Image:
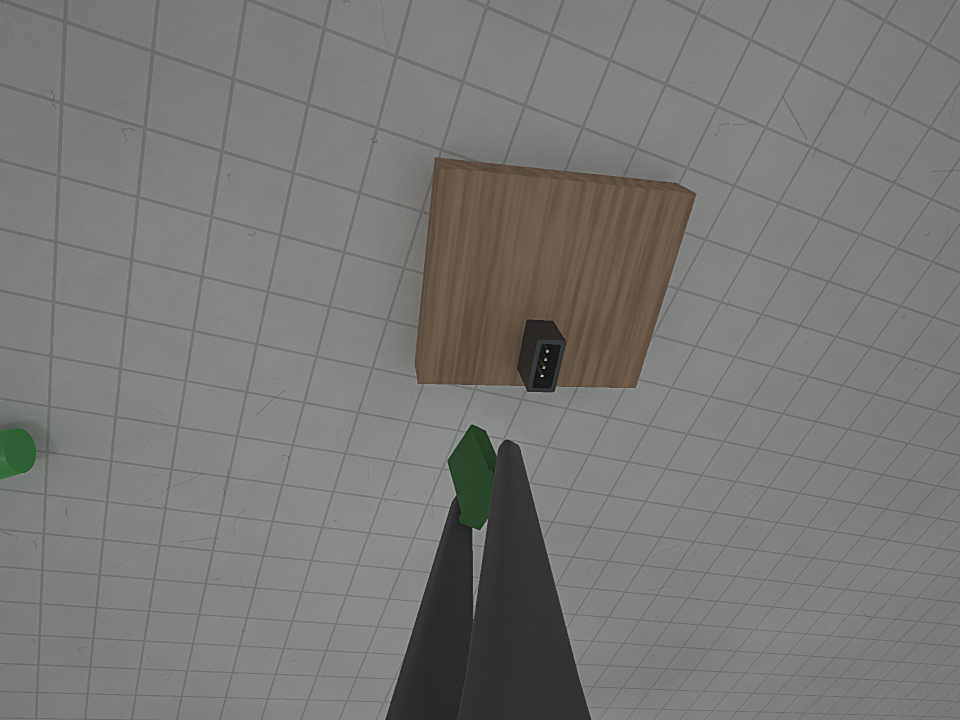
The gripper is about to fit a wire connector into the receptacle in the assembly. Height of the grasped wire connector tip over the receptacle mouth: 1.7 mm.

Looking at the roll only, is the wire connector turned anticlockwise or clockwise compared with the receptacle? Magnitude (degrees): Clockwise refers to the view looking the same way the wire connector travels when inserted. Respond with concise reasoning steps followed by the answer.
Across its tip, its midline runs from [454, 464] to [479, 426]
Matched to the receptacle, that would run from [463, 466] to [468, 424]
So it's rolled about 26° clockwise
Answer: clockwise, 26 deg
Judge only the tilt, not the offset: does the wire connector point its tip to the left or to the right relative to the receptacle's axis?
left
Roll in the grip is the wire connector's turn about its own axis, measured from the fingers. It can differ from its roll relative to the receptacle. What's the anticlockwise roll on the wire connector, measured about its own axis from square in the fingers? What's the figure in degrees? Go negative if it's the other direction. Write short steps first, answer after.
Across its tip, its midline runs from [454, 464] to [479, 426]
Square in the fingers, that would run from [454, 464] to [478, 426]
So it's rolled about 0°
Answer: 0
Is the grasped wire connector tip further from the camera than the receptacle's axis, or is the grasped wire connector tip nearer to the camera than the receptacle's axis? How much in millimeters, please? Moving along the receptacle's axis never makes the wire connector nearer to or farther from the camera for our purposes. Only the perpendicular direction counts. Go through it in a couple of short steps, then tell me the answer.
Tip at [466, 445], receptacle at [546, 366]
Gap along the axis ≈ 1.7 mm
Pushed straight in, it lands at [465, 442]
Its miss has a component of 42.0 px further from the camera
Scale that way ≈ 2.98 px/mm
Offset = 42.0 / 2.98 = 14.1 mm
Answer: further, 14.1 mm
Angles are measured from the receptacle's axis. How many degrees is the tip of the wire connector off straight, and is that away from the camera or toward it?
7°, away from the camera
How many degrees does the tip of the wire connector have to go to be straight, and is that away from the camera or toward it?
7°, toward the camera
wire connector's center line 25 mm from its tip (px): [485, 500]
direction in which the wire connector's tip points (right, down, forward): [-0.20, -0.36, 0.91]
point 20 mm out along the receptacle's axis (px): [570, 411]
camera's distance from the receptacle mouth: 15.4 cm
